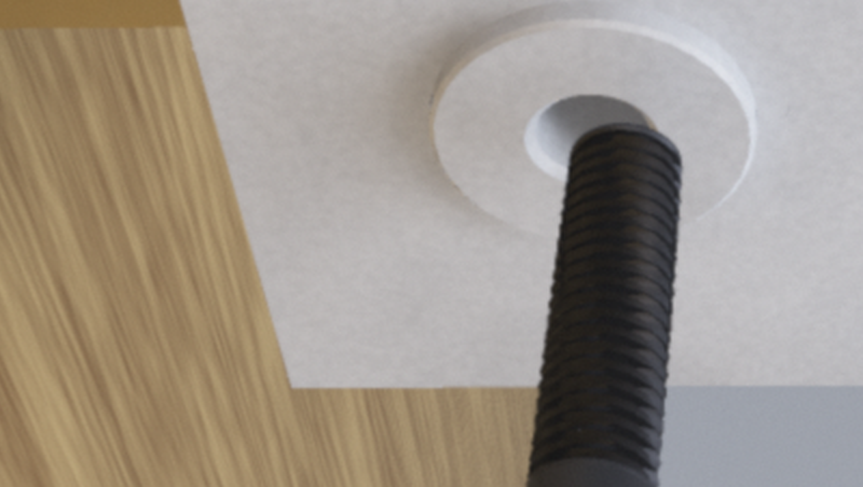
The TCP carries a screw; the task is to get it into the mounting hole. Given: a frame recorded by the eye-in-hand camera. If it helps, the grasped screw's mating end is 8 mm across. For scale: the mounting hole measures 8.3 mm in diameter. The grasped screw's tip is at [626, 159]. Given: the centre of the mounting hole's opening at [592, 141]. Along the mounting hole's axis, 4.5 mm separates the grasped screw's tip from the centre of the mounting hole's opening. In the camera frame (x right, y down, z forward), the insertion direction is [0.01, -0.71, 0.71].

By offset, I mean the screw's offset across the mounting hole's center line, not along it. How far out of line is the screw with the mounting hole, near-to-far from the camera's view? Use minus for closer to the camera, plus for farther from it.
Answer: -3.3 mm

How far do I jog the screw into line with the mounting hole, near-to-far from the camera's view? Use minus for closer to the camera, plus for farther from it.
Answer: +3.3 mm

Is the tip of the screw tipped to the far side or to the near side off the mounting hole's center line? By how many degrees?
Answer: 0°

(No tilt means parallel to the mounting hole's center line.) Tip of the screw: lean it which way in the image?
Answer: Left

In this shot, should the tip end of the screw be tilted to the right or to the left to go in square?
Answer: It should be tilted to the left.

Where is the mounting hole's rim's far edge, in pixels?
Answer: [590, 179]

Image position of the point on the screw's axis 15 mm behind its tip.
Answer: [608, 336]

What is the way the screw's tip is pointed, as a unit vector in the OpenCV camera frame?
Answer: [0.05, -0.71, 0.71]

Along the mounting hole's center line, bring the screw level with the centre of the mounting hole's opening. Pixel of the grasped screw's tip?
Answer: [628, 110]
